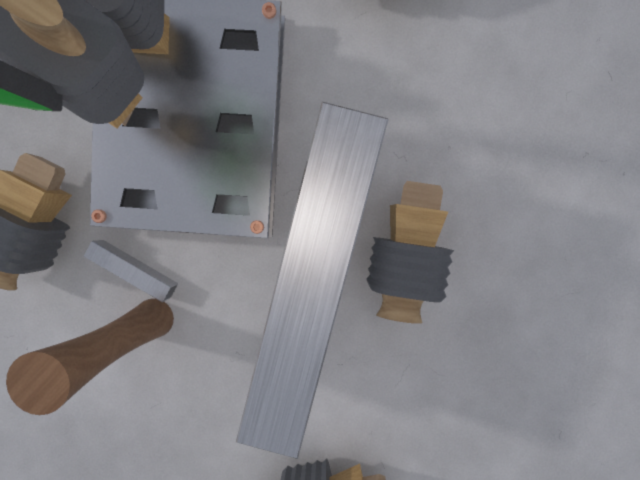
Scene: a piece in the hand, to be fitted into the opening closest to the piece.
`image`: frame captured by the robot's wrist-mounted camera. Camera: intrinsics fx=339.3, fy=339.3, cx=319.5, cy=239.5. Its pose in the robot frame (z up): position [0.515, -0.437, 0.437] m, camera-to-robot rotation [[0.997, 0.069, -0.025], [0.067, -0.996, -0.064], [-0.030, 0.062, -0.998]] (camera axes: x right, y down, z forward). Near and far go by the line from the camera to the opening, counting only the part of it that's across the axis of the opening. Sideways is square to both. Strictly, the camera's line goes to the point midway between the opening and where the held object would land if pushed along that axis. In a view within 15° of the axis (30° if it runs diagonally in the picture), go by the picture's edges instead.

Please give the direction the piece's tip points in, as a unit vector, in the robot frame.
[-0.24, -0.15, -0.96]

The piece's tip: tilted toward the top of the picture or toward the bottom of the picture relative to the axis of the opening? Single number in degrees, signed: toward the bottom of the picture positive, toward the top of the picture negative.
13

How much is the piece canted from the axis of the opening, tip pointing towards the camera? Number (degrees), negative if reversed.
-9

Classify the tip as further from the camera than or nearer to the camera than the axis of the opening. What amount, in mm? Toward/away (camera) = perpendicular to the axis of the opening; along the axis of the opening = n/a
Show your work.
Tip at (114, 108), opening at (141, 117)
Gap along the axis ≈ 13.0 mm
Pushed straight in, it lands at (131, 116)
Its miss has a component of 10.0 px further from the camera
Scale that way ≈ 1.98 px/mm
Offset = 10.0 / 1.98 = 5.1 mm
=> 5.1 mm further

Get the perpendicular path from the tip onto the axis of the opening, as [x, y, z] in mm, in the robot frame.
[5.4, -0.3, 0.0]

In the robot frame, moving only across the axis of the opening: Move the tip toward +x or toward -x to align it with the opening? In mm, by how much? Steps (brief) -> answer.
Move toward the bottom of the picture ≈ -1.9 mm, along [-0.40, -0.92, 0.00]
Move further from the camera ≈ -5.0 mm, along [-0.92, 0.40, 0.00]
x: -1.9 × -0.4 + -5.0 × -0.92 = 5.4 mm
=> 5.4 mm +x

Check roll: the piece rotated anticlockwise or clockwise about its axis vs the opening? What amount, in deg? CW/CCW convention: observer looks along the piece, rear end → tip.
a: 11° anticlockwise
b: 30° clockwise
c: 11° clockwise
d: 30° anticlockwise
b
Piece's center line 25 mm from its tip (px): (91, 79)
